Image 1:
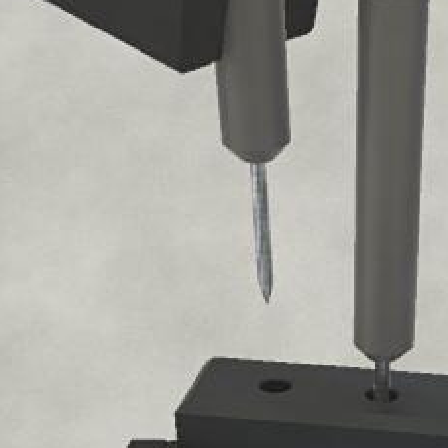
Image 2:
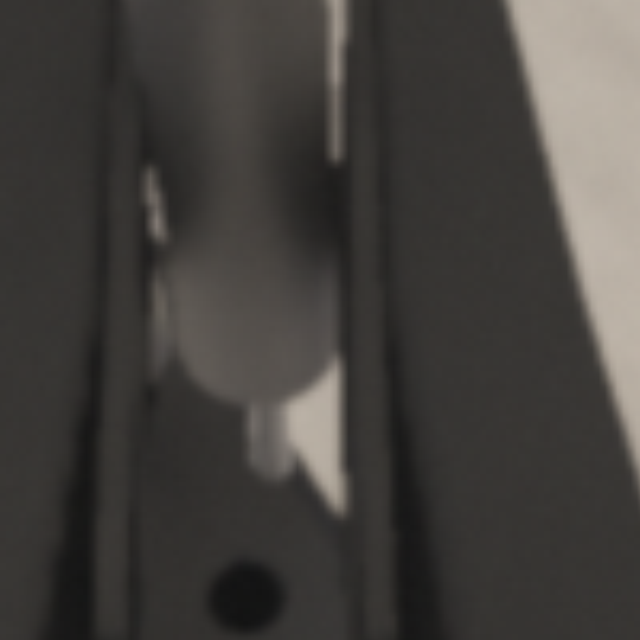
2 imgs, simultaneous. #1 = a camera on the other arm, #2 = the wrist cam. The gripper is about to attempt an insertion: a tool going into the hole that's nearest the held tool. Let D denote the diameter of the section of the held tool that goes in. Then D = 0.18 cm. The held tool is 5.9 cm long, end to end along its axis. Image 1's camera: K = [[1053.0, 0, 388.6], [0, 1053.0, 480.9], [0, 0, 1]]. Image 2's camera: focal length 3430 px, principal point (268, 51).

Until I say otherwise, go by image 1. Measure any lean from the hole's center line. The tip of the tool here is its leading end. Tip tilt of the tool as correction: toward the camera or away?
As correction, the tip should be tilted 2° toward the camera.

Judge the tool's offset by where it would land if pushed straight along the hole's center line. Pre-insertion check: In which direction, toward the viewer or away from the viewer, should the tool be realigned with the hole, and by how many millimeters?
Away from the viewer, 2.9 mm

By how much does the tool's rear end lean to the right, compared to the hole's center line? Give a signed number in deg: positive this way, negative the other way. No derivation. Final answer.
-2

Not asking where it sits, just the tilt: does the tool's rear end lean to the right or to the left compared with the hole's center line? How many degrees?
2° left
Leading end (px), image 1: (267, 303)
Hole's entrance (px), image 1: (275, 385)
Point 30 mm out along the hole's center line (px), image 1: (268, 138)
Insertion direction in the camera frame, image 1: [-0.03, 0.85, 0.53]
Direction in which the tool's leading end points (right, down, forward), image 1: [0.00, 0.83, 0.56]
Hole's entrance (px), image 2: (244, 595)
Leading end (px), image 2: (274, 481)
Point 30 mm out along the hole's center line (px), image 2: (183, 369)
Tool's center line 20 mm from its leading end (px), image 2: (259, 316)
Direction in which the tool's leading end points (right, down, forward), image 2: [0.04, 0.47, 0.88]
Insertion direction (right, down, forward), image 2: [0.08, 0.47, 0.88]
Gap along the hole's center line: 12.0 mm
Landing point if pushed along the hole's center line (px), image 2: (293, 564)
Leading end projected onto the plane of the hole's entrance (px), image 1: (270, 396)

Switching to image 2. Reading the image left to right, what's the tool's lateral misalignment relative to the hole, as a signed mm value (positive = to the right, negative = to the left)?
+2.8 mm
